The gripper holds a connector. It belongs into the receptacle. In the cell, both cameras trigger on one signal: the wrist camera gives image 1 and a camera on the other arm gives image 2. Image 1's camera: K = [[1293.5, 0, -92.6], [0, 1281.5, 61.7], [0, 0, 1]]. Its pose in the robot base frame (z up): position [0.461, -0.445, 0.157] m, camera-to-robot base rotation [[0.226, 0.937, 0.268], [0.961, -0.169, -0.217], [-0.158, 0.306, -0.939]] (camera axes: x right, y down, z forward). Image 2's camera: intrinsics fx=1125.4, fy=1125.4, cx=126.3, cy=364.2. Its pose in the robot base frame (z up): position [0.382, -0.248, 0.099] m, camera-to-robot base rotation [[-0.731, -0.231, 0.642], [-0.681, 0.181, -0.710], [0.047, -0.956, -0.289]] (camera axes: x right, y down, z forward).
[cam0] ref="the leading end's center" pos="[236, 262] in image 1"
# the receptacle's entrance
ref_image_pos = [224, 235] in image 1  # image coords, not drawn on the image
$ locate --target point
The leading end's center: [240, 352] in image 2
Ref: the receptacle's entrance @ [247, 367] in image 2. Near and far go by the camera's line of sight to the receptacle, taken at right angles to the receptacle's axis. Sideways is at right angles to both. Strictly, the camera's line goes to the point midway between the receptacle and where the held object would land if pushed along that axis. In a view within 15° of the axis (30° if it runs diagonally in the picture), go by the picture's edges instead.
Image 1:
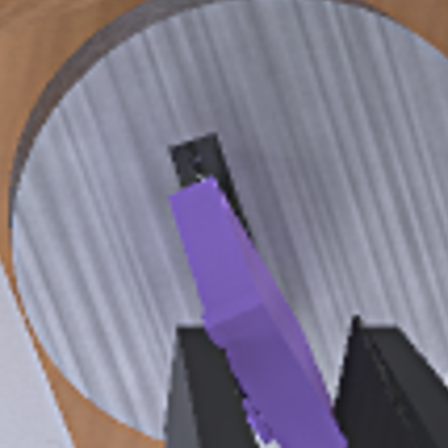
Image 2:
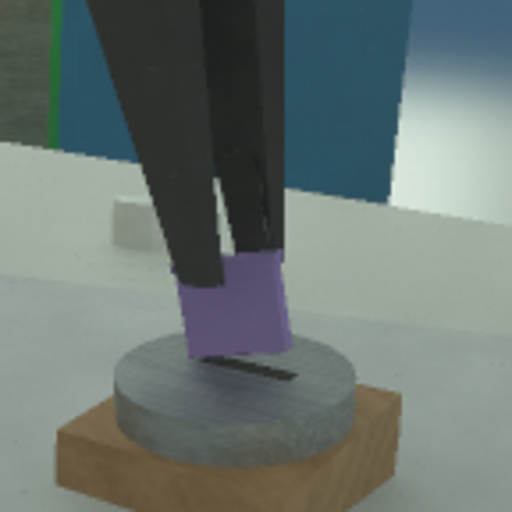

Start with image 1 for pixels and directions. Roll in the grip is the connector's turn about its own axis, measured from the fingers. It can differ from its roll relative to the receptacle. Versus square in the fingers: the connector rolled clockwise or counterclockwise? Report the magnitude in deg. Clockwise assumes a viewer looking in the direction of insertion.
Counterclockwise, 31 degrees

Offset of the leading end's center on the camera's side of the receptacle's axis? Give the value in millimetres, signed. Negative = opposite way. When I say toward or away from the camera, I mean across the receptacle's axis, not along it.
-1.8

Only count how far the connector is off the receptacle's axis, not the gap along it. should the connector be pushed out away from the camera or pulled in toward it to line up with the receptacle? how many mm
pulled in toward the camera, 1.8 mm

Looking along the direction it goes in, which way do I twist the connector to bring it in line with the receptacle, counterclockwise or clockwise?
Twist it 10° clockwise.

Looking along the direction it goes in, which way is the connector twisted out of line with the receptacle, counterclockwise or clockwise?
It's twisted 10° counterclockwise out of line.

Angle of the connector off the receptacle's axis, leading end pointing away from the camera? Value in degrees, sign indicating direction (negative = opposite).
-12
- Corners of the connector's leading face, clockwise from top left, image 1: [167, 195], [211, 174], [301, 325], [258, 344]
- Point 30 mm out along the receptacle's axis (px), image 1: [296, 374]
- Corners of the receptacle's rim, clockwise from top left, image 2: [197, 360], [209, 352], [299, 373], [288, 382]
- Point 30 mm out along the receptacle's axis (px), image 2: [249, 237]
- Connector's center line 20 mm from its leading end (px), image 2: [226, 265]
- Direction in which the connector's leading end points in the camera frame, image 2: [0.18, 0.96, 0.23]
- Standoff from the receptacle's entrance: 3.1 mm
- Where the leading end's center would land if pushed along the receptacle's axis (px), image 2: [240, 365]
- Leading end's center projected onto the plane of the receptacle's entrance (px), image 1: [230, 250]

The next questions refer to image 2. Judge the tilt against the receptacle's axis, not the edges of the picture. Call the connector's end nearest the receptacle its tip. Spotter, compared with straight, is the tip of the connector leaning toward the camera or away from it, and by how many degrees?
Toward the camera, 9°

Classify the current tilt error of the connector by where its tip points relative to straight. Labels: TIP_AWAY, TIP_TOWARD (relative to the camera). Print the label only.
TIP_TOWARD
